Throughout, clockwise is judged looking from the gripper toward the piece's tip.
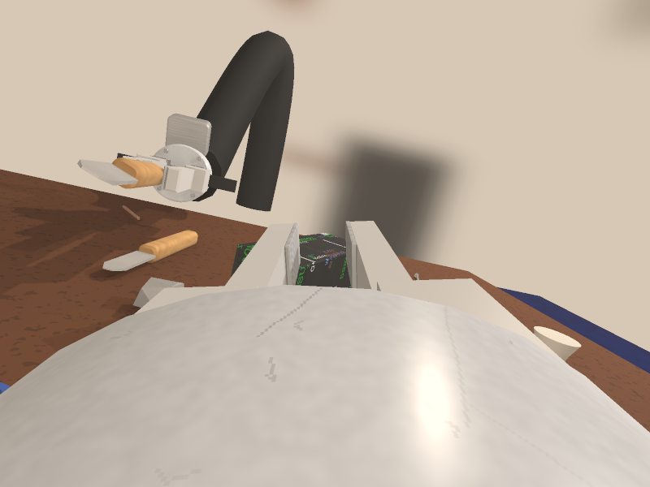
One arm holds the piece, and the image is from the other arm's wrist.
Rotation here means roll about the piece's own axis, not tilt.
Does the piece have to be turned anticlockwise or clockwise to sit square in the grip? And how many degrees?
Clockwise, 22 deg
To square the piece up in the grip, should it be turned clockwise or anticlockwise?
Clockwise
